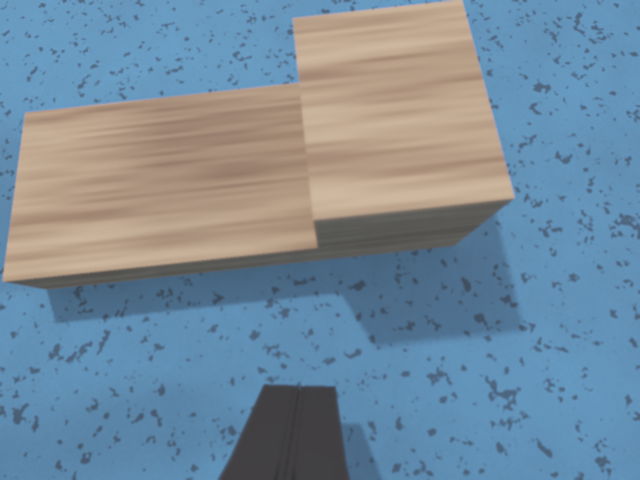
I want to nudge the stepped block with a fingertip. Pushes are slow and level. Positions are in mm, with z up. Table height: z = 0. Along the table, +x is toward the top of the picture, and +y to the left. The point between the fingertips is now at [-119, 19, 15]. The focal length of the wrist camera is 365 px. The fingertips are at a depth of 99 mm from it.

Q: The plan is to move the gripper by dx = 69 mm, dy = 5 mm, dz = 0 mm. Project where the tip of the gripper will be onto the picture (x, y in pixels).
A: [286, 178]

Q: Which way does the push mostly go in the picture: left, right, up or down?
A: up

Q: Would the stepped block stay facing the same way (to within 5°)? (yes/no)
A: yes

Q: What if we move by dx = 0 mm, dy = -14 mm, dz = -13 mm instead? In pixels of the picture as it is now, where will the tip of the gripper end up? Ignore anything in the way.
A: [347, 405]
